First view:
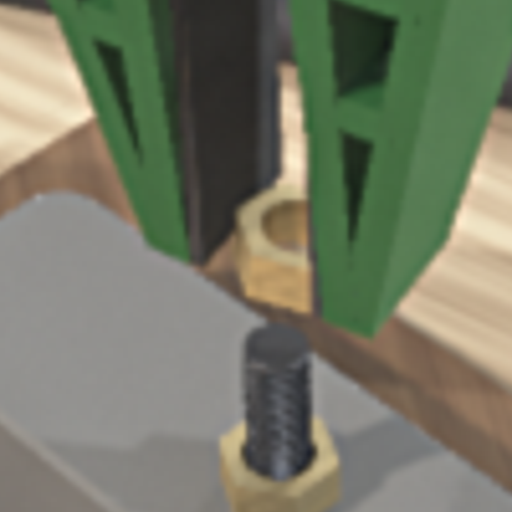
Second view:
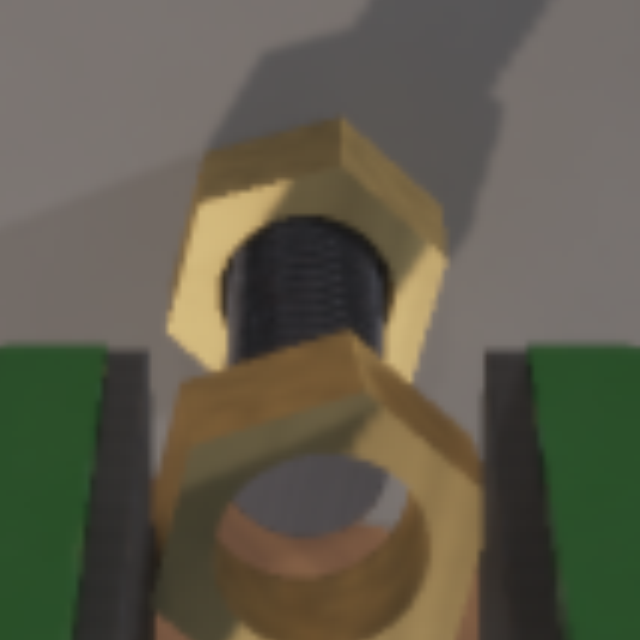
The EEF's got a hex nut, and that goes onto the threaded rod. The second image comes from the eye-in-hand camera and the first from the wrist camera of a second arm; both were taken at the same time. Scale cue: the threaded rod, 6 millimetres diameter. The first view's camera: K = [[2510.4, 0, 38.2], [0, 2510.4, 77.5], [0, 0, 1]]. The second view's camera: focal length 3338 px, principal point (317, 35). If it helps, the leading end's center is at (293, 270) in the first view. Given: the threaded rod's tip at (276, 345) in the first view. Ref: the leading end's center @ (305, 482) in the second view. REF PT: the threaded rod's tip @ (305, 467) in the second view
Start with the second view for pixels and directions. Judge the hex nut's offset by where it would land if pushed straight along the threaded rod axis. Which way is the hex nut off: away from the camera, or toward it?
toward
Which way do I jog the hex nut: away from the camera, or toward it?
away
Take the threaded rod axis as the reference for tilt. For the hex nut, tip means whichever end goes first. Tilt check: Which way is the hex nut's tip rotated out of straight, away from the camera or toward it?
The tip is rotated 3.7° away from the camera.
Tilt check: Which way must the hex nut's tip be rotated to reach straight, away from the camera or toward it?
The tip must be rotated 3.7° toward the camera.
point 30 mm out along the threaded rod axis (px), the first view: (269, 75)
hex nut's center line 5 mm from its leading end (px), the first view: (300, 227)
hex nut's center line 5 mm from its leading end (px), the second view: (321, 552)
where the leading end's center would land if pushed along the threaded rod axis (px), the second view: (306, 389)
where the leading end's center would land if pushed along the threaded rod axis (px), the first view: (294, 324)
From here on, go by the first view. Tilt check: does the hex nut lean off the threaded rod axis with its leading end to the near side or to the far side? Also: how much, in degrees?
0.0°
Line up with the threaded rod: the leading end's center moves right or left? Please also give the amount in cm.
left, 0.2 cm
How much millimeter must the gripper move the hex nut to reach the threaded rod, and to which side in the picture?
2 mm to the left
